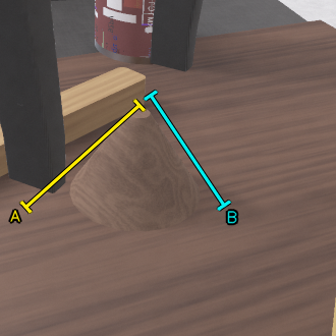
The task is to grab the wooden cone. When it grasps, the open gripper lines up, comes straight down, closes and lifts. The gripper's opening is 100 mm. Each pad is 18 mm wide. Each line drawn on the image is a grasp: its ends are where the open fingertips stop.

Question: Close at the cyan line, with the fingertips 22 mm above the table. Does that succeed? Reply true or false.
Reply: false
